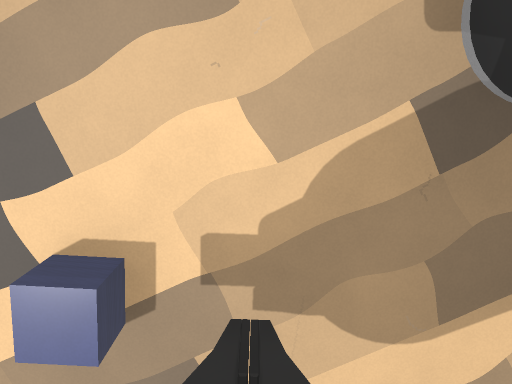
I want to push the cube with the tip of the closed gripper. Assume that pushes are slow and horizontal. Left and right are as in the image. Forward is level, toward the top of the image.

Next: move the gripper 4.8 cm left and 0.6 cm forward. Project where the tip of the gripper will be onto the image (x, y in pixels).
(89, 311)

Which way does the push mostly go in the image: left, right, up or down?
left

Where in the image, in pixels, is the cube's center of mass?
(73, 306)

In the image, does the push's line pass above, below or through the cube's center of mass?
Through it

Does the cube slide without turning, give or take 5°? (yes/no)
yes
